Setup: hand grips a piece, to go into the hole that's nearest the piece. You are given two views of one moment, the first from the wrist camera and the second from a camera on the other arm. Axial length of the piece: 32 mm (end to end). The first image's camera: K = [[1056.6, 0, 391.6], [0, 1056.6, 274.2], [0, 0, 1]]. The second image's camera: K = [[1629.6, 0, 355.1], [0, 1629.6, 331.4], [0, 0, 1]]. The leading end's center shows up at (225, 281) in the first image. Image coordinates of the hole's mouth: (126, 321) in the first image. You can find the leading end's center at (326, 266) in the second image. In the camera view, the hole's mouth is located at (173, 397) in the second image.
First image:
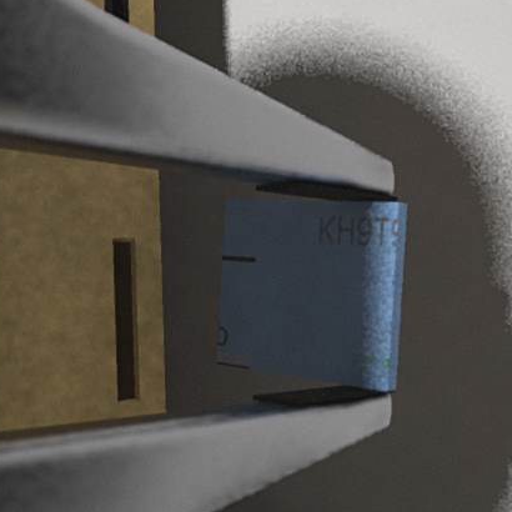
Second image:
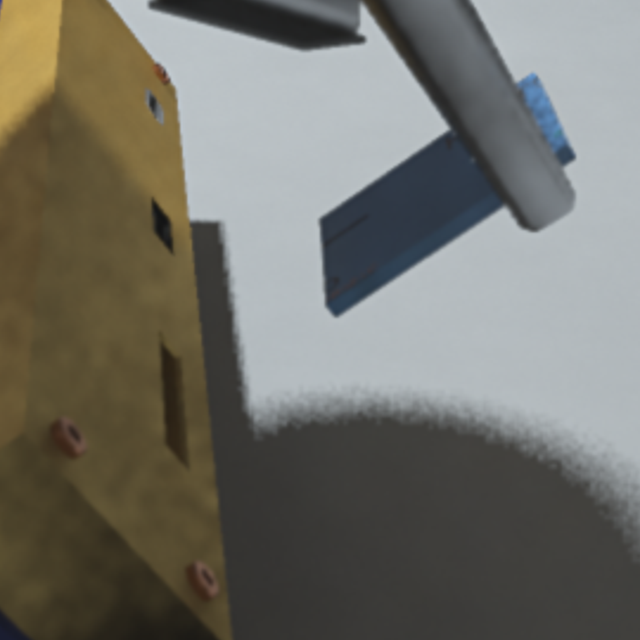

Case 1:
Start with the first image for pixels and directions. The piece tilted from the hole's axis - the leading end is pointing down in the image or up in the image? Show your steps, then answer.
Leading end at (225, 281)
30 mm back along its center line: (385, 296)
If it were straight, that would be at (391, 282)
The difference has a component of 14.1 px down in the image
At about 7.76 px/mm, that's 14.1 / 7.76 = 1.8 mm
Its back end leans asin(1.8 / 30) = 3° that way, so its leading end points up in the image
Answer: up
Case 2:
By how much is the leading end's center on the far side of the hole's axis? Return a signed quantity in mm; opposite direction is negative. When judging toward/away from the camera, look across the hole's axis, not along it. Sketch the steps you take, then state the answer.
The first image: leading end at (225, 281), hole at (126, 321)
The second image: leading end at (326, 266), hole at (173, 397)
Let g be the gap along the axis, d the offset away from the first image's camera, and s the offset downward in the first image
s ≈ -6.4 mm
In the first image it looks 13.7 mm out along the axis: 0.64 g + 0.77 d + 0.02 s = 13.7
In the second image it looks 23.3 mm out along the axis: 0.96 g + 0.1 d - 0.26 s = 23.3
Solving: g = 22.6 mm, d = -0.8 mm
Answer: -0.8
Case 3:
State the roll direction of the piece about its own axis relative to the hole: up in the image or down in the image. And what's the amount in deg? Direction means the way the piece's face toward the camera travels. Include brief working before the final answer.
Across its leading end, its midline runs from (220, 363) to (230, 199)
Matched to the hole, that would run from (224, 362) to (226, 199)
So it's rolled about 3° up in the image
Answer: up, 3 degrees
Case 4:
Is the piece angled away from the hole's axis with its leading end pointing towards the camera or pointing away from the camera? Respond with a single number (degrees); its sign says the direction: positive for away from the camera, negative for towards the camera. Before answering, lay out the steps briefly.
If it were straight, the piece would be seen about 45° from end-on
It's seen about 43° from end-on
Its back end leans 45 - 43 = 2° towards the camera, so its leading end points away from the camera
Answer: 2
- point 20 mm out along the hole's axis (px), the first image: (215, 324)
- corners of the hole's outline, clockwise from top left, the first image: (115, 241), (132, 241), (137, 398), (120, 401)
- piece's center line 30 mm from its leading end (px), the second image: (539, 122)
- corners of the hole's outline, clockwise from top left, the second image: (161, 335), (178, 354), (186, 466), (167, 445)
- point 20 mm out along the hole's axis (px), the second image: (315, 305)
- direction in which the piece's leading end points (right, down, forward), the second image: [-0.81, 0.54, 0.23]
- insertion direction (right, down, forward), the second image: [-0.83, 0.53, 0.17]
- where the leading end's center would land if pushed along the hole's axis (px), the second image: (170, 368)
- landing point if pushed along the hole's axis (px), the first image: (123, 280)
